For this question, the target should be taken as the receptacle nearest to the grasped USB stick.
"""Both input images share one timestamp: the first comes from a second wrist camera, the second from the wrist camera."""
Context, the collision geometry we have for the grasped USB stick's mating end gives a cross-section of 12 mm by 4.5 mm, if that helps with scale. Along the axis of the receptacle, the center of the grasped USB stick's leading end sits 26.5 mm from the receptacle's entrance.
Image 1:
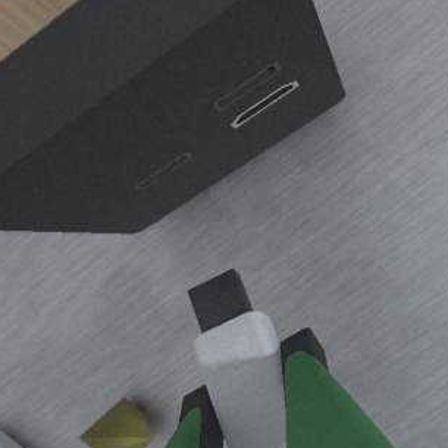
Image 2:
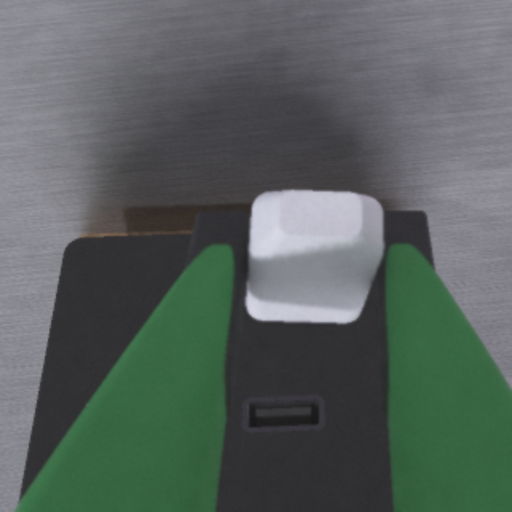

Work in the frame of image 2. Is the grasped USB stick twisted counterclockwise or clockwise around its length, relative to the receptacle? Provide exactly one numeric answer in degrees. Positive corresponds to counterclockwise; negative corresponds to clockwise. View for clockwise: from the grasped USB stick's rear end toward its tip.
-2

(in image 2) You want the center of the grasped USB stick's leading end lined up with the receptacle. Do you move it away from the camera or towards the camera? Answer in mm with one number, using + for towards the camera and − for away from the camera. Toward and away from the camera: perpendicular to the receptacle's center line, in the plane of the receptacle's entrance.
+1.6

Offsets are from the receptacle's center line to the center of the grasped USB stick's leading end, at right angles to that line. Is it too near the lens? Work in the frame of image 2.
No

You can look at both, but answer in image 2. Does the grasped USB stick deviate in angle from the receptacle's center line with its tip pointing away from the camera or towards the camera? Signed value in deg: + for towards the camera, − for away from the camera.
-21

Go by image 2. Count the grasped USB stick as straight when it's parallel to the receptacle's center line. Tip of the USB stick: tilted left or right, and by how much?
Left by 4°

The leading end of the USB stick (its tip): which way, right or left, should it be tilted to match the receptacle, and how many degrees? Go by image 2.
Right, 4°
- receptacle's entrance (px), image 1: (163, 171)
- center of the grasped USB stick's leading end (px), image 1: (213, 281)
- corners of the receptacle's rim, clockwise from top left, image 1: (137, 185), (183, 154), (189, 157), (145, 187)
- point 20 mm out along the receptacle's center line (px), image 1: (209, 249)
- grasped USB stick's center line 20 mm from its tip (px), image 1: (241, 360)
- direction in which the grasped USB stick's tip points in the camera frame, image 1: [-0.33, -0.90, 0.29]
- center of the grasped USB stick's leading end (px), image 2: (300, 311)
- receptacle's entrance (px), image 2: (283, 413)
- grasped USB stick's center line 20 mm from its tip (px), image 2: (307, 274)
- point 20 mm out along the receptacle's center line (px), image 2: (280, 345)
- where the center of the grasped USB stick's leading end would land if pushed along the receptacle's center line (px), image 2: (302, 404)
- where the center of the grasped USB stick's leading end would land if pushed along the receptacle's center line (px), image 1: (154, 180)

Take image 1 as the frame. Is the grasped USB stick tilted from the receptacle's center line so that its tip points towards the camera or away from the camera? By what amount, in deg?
20° away

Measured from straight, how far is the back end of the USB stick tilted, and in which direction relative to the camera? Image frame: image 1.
20°, toward the camera
